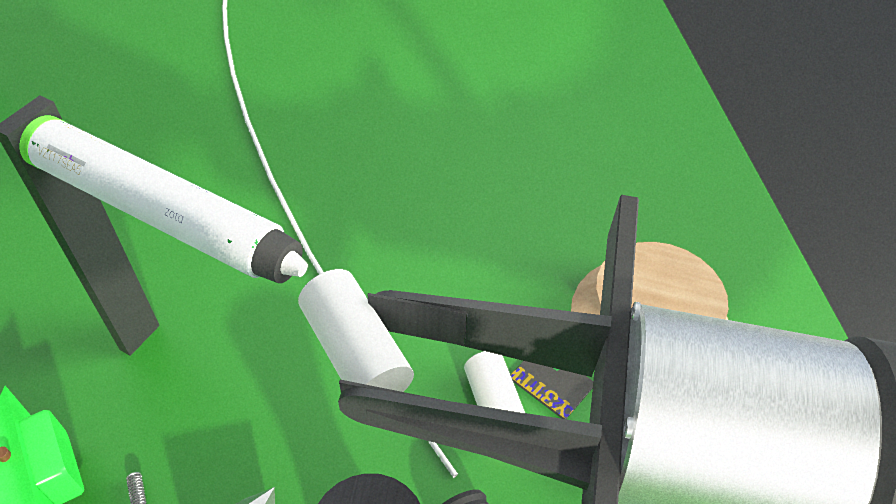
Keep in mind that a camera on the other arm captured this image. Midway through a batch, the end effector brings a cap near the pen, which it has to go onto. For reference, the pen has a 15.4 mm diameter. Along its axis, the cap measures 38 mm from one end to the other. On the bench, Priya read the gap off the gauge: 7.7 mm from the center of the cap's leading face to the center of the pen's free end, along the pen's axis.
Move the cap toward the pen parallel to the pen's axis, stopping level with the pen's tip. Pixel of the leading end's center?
(305, 279)
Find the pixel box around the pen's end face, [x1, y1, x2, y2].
[298, 262, 307, 276]
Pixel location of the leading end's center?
(325, 290)
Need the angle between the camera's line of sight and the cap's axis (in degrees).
56
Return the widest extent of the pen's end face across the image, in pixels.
15
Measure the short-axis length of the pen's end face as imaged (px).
7
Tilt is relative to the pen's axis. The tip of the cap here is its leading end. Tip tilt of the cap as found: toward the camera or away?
As found, the tip is tilted 16° away from the camera.
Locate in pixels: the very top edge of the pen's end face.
(306, 262)
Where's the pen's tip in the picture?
(302, 269)
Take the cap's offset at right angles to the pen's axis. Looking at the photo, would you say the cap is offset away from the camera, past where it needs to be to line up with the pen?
Yes
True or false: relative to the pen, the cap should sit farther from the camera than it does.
False
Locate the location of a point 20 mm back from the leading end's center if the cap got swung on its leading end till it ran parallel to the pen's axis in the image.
(382, 318)
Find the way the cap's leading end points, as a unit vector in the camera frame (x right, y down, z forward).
[-0.51, -0.68, 0.53]
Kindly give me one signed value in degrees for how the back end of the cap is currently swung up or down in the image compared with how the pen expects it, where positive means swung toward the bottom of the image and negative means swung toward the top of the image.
+26°
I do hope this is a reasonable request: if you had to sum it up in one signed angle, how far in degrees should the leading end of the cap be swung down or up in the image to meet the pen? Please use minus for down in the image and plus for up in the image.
-26°
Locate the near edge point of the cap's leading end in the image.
(311, 279)
